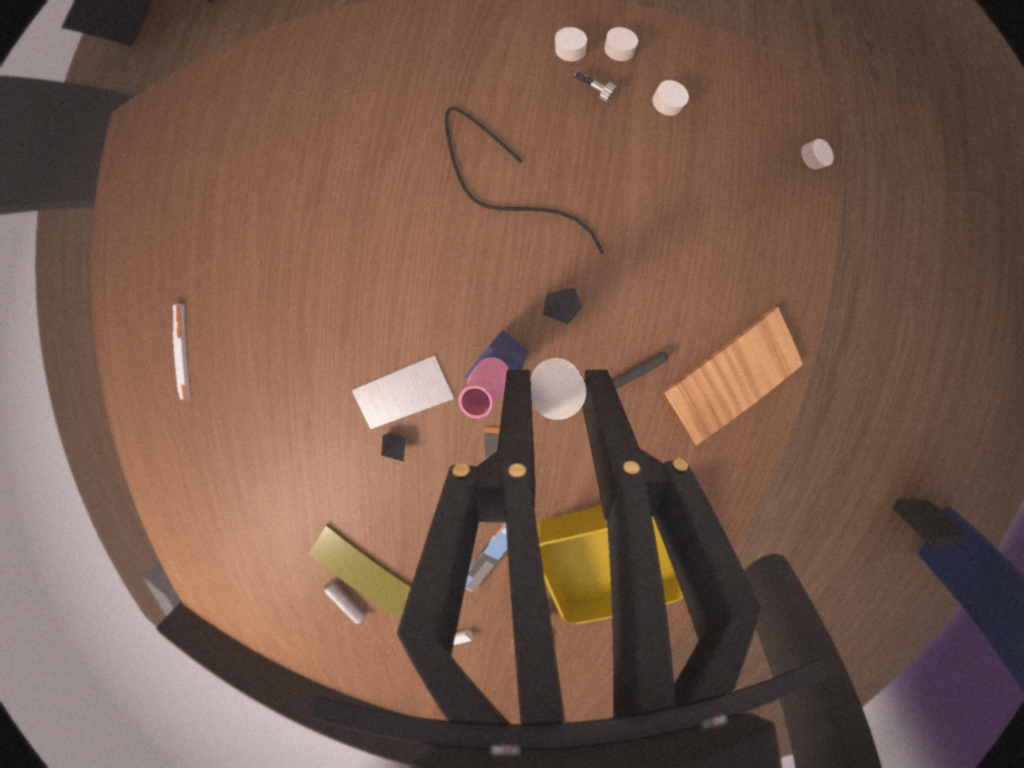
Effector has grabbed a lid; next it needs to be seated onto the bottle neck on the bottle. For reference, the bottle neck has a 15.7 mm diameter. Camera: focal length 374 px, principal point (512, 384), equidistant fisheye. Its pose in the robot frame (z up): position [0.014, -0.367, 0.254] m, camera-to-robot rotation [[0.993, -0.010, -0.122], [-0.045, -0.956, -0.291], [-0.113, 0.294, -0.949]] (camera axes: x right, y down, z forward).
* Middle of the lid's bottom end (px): (555, 383)
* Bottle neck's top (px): (475, 402)
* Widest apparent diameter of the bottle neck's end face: 35 px
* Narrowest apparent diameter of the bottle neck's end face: 32 px
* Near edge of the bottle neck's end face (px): (480, 386)
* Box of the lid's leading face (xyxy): [530, 358, 580, 407]
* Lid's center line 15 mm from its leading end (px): (557, 391)
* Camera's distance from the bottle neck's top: 16.6 cm
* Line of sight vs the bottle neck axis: 23°
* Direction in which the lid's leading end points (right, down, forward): [0.06, -0.22, 0.97]
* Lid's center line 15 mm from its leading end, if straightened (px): (555, 394)
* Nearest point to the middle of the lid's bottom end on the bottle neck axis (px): (475, 403)
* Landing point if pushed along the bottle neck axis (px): (555, 382)
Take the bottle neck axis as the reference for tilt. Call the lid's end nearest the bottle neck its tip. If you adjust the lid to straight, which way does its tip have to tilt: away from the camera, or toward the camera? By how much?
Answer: Toward the camera, 5 degrees
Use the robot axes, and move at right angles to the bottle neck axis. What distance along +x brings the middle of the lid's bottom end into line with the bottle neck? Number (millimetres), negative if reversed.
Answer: -35
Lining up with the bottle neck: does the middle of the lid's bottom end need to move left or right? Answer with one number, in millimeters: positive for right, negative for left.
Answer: -30
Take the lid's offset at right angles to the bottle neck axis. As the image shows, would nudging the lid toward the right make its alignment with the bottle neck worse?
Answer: Yes
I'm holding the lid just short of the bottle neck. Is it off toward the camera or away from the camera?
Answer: It's off toward the camera.
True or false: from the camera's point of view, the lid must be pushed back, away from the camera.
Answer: True
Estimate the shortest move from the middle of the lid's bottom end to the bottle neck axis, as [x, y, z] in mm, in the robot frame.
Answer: [-35.4, -8.8, 0.0]
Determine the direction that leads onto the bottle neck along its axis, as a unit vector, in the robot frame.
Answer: [0.00, 0.00, -1.00]
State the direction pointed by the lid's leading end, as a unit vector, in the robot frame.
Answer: [-0.06, -0.07, -1.00]
